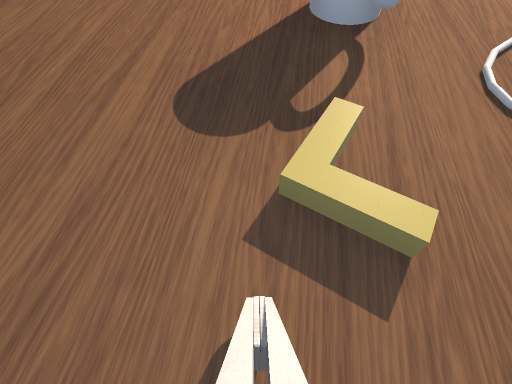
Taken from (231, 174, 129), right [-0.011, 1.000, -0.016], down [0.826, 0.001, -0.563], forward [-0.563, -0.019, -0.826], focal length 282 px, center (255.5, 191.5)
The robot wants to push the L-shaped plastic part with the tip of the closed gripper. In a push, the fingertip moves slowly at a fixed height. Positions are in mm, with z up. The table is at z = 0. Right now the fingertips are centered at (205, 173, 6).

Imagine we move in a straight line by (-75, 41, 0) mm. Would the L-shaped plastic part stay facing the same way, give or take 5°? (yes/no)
no
